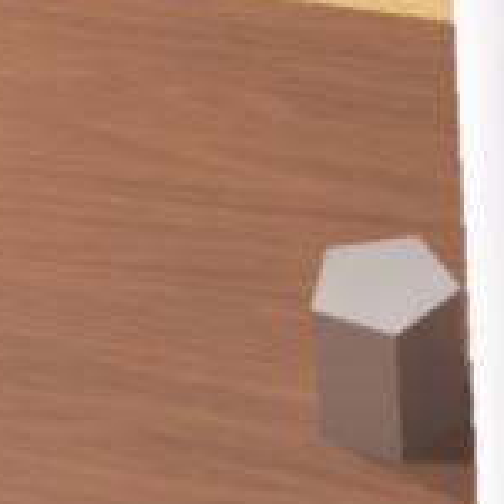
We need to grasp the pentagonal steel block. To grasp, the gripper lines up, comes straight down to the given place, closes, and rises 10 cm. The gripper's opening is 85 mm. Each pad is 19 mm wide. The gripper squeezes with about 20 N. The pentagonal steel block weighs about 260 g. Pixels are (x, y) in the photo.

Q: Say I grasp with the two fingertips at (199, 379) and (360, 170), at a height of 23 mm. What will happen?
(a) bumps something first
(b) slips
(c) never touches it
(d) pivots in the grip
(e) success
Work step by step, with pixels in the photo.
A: Way in: clear.
Between the pads: nothing. They close 7 mm to the side of it.
Answer: c
